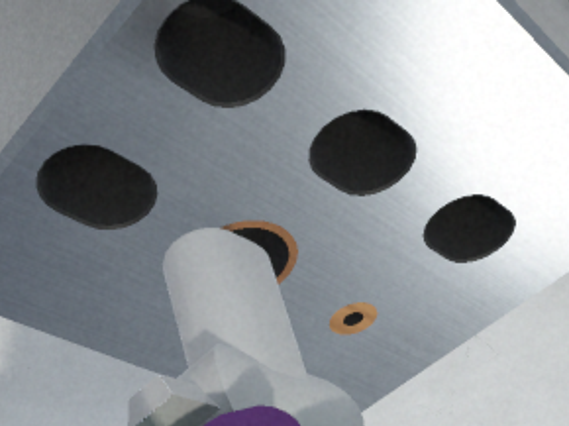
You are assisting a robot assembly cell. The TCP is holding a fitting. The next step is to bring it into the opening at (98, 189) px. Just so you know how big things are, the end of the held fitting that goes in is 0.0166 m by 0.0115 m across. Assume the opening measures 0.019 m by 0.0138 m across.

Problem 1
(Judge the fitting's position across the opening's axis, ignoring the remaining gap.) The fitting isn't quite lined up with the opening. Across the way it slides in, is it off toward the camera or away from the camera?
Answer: toward

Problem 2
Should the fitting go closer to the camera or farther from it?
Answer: Farther

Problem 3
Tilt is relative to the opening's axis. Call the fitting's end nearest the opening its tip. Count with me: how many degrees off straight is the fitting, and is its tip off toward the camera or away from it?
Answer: 2 degrees, toward the camera.

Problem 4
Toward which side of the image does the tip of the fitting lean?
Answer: Left

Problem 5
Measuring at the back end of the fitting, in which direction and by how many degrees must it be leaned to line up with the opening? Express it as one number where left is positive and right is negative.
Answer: +2°

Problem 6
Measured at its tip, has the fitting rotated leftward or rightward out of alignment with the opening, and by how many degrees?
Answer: Leftward, 2°

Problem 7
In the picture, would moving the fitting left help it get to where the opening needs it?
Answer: Yes

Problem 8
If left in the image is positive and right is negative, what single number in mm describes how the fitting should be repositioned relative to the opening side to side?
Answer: +15 mm
